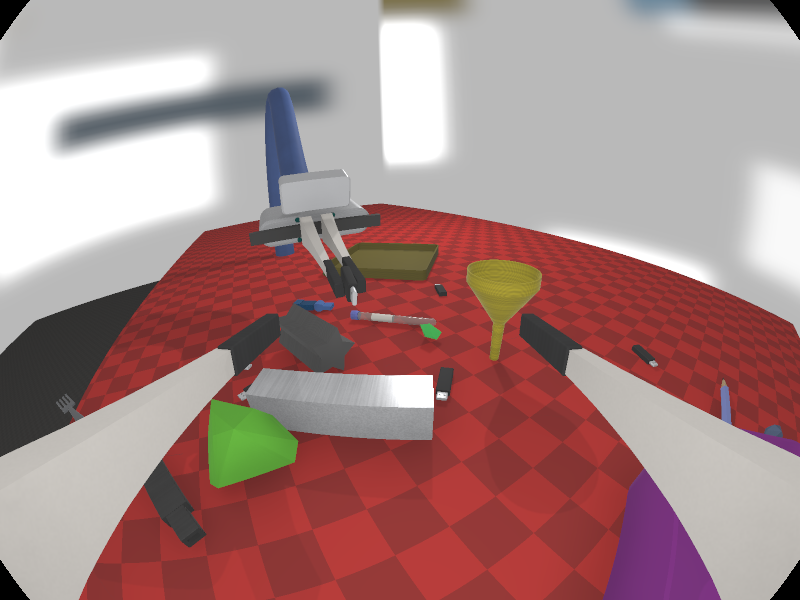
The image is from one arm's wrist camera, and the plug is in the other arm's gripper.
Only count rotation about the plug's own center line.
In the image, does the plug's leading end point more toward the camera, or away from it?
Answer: Toward

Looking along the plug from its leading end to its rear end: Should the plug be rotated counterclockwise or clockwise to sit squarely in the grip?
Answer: Counterclockwise
